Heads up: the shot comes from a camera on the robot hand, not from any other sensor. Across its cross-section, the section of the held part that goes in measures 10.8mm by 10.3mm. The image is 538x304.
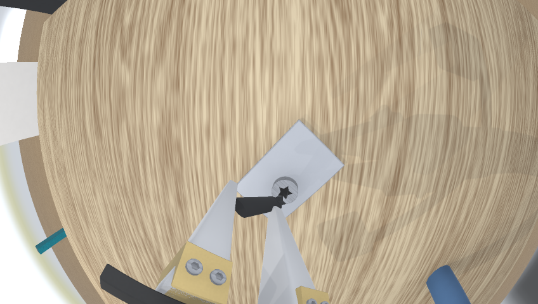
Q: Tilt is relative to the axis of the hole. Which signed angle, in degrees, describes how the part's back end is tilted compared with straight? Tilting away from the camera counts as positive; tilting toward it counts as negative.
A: -21°

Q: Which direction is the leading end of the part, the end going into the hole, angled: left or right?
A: right

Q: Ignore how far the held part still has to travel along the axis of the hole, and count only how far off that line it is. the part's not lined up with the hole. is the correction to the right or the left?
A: to the right

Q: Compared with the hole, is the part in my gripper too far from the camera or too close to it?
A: It's too far from the camera.
